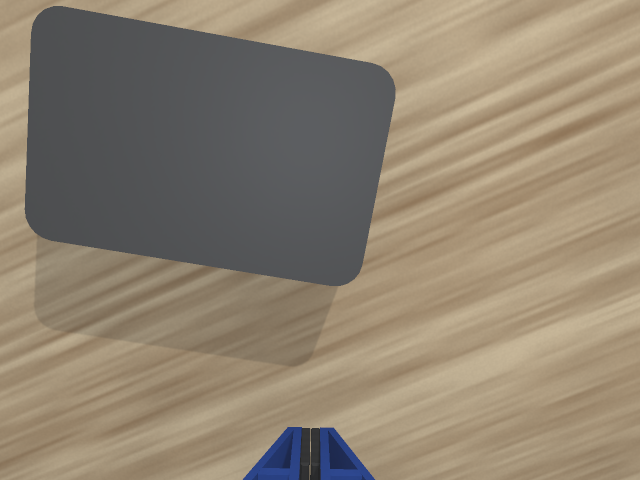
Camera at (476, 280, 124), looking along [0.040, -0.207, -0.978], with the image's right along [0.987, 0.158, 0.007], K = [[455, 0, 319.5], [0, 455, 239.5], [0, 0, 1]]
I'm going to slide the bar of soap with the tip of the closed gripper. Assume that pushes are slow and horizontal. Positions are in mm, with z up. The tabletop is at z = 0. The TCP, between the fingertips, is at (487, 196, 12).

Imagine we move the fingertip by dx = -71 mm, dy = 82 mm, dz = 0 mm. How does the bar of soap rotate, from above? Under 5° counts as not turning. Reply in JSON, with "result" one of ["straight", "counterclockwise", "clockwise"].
{"result": "clockwise"}

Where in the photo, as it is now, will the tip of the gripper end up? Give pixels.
(68, 110)

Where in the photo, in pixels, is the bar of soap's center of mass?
(216, 153)

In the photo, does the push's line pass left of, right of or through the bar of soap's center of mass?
Left of it

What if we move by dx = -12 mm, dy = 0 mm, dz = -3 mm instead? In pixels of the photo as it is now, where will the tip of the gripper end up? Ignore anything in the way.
(268, 438)
